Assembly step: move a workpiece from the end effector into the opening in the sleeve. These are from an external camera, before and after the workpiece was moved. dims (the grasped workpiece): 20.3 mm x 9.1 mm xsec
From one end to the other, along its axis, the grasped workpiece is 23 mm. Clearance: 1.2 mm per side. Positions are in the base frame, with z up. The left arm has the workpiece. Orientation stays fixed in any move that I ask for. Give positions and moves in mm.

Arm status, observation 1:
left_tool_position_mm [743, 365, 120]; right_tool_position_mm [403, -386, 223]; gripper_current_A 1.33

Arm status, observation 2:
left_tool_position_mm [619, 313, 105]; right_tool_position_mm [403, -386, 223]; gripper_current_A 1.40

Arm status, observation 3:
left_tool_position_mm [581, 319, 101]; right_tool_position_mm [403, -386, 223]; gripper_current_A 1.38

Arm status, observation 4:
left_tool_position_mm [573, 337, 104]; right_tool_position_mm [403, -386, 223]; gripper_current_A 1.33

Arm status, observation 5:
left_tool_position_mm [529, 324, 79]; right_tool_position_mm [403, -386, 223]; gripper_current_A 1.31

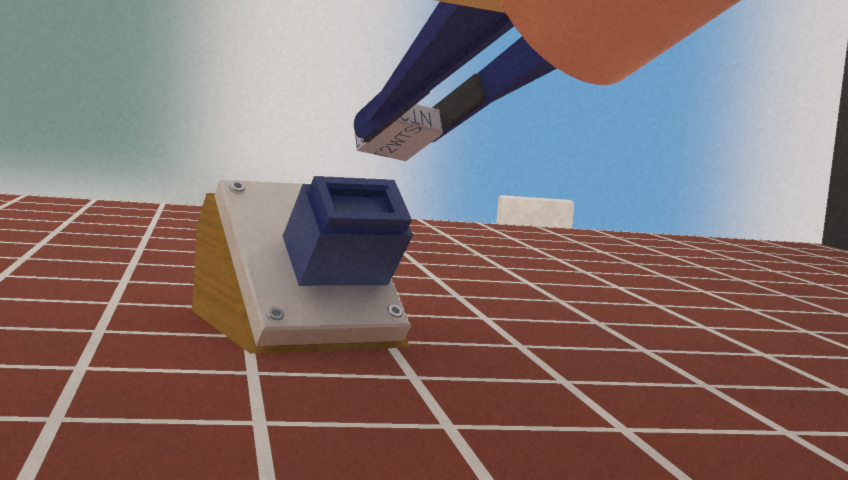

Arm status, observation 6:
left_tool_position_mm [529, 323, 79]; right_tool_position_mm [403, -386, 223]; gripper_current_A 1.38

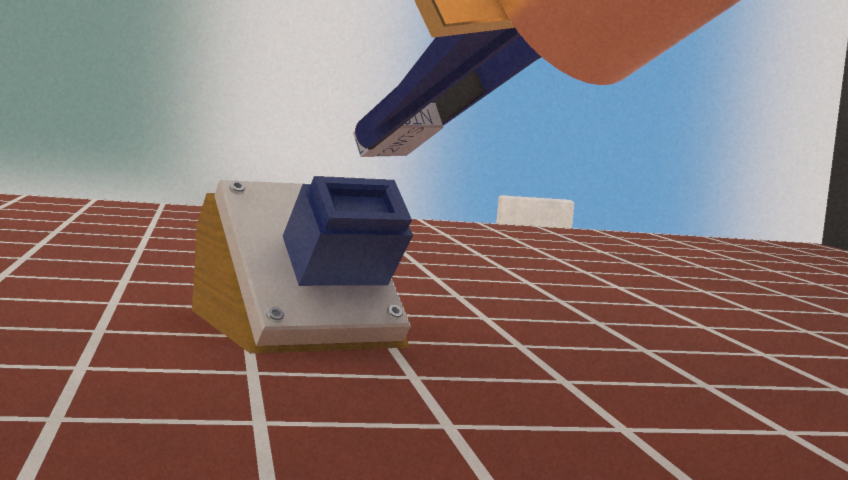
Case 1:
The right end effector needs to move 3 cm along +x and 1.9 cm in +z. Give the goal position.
[433, -386, 242]

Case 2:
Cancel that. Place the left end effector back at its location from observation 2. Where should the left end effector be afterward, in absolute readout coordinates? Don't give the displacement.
[619, 313, 105]
